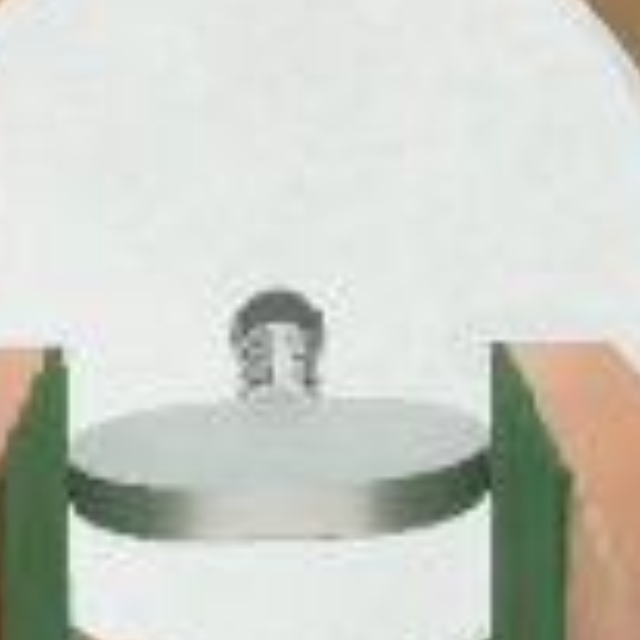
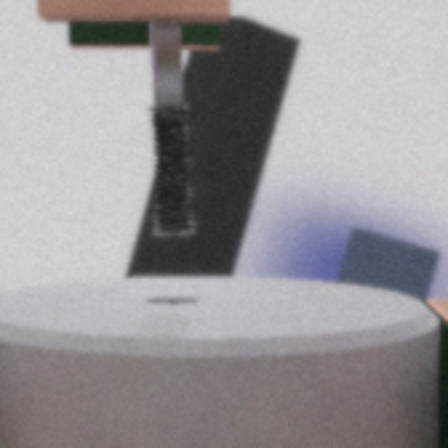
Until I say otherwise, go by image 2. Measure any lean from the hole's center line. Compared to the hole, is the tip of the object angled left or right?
Right.
